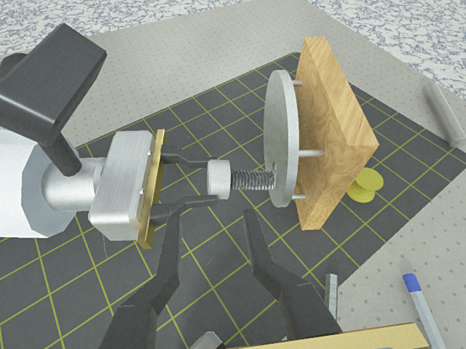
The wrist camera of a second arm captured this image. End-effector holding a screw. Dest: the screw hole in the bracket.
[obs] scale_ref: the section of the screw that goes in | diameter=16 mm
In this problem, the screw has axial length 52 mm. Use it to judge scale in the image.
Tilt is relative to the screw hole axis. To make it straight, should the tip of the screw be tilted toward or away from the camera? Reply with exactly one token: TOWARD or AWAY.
TOWARD
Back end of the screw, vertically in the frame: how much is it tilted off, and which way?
3°, up
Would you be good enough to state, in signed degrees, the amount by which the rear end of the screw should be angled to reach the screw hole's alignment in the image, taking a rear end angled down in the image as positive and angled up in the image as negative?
+3°
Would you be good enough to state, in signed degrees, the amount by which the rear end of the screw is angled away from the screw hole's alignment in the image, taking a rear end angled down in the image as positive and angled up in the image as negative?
-3°
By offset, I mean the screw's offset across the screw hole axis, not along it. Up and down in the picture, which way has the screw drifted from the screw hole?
Down
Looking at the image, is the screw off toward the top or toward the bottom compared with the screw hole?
It's off toward the bottom of the image.
